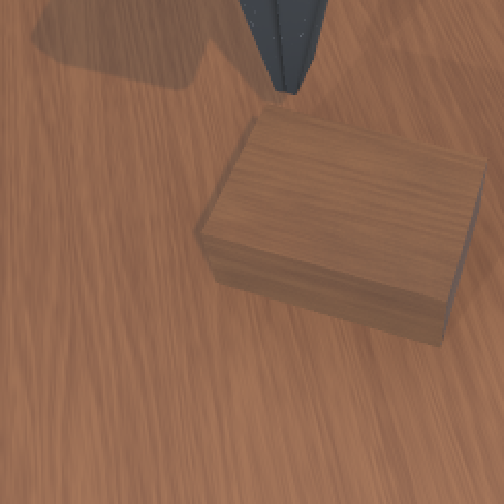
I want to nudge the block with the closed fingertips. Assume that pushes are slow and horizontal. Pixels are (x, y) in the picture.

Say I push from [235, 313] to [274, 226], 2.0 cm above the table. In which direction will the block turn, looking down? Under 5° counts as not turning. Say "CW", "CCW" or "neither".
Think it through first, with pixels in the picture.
In the picture, it goes mostly up.
The center of mass is at [349, 221]. Projected to the push's height, it's at [349, 210].
The push's line passes left of the center of mass.
Pushing up, left of the center of mass, turns it clockwise.
Answer: CW
